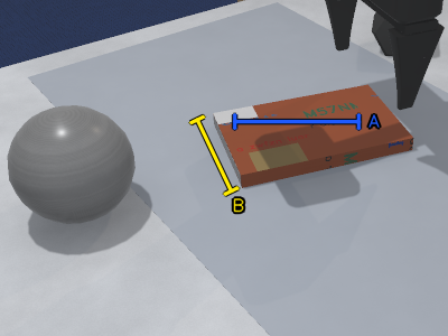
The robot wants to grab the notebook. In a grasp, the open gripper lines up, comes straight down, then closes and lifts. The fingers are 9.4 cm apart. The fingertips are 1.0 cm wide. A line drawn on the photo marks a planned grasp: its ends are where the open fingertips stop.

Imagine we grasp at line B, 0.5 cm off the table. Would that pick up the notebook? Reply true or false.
false
